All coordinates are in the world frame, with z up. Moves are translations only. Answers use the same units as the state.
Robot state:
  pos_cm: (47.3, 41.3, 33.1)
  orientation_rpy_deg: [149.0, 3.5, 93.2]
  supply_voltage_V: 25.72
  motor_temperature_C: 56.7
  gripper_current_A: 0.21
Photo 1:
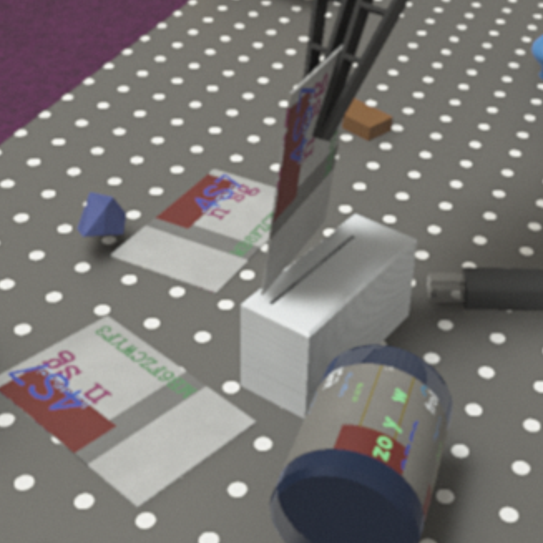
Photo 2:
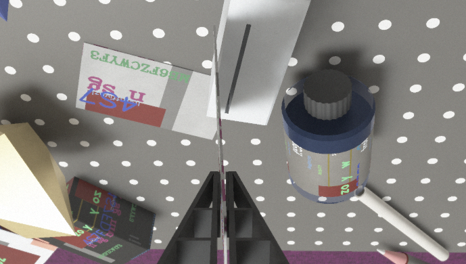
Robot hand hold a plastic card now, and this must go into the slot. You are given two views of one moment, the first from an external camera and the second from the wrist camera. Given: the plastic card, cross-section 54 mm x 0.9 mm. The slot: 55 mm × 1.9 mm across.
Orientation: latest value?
[149.0, 3.5, 93.2]

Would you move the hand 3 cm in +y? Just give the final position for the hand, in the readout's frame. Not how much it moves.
(47.3, 44.3, 33.1)
